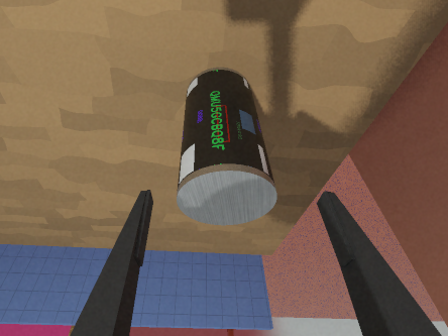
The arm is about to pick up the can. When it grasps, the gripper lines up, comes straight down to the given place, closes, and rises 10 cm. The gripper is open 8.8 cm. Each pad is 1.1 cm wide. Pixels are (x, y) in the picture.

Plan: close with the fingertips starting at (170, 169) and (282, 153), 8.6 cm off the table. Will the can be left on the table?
No.
